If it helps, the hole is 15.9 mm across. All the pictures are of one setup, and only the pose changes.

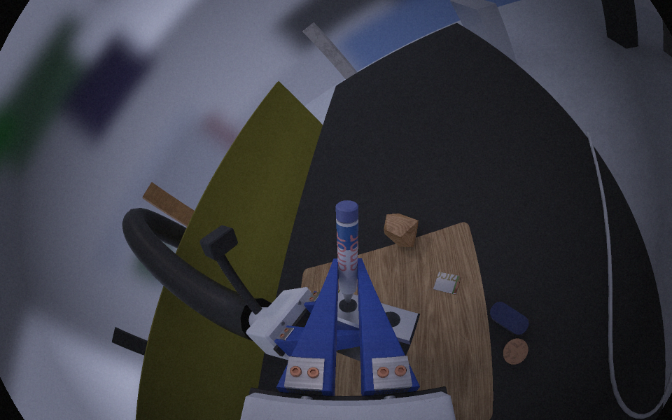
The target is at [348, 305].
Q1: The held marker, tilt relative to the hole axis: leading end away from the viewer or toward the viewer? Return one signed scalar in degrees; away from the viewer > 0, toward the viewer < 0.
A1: 0
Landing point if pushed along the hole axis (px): [348, 305]

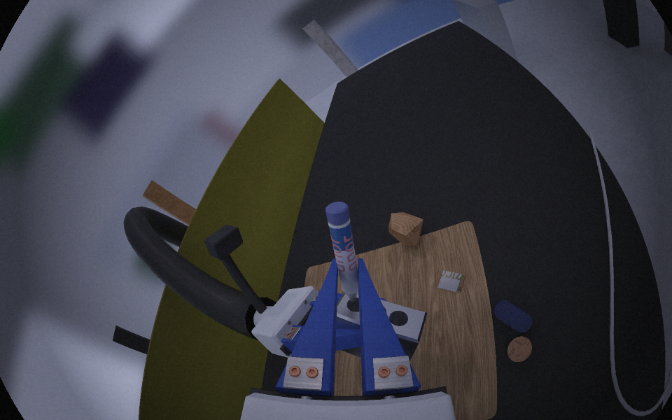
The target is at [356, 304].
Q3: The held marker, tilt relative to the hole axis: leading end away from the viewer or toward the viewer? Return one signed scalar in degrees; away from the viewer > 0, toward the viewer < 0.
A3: +1
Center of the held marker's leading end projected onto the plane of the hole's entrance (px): [353, 304]

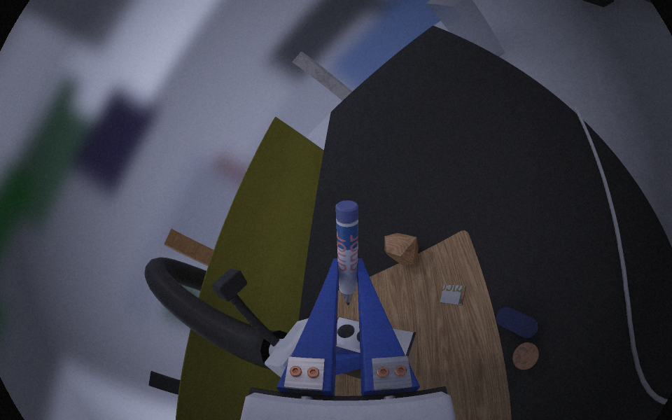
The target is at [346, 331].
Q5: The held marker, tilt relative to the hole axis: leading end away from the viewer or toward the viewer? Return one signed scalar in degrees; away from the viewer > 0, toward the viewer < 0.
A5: +7
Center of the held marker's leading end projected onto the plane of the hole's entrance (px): [353, 323]

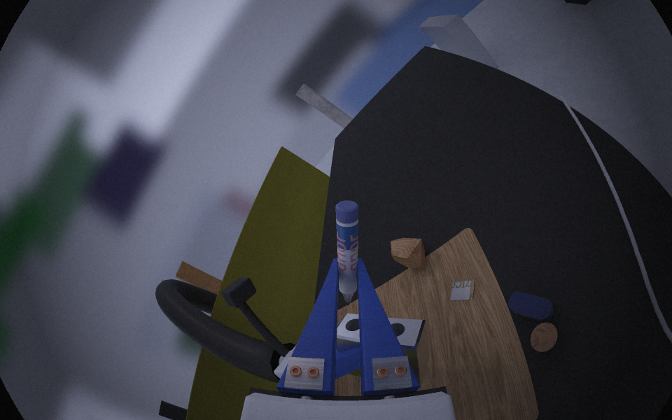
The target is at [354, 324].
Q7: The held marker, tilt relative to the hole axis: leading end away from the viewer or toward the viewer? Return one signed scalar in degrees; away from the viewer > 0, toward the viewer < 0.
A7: +16
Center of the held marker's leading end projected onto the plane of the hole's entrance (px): [354, 322]

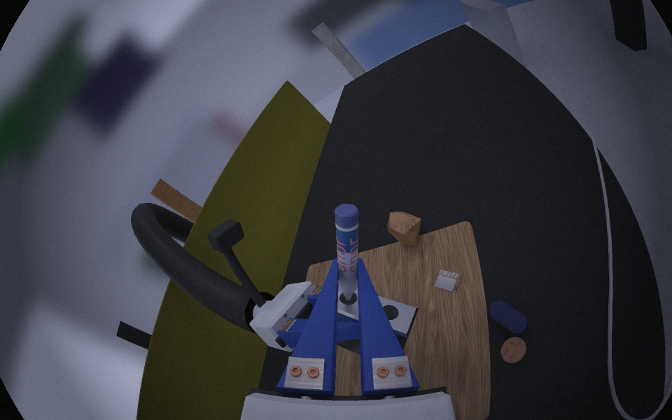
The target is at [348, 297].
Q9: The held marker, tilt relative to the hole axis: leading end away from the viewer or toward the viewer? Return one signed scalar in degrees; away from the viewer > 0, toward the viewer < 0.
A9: +5
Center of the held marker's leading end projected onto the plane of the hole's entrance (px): [348, 302]
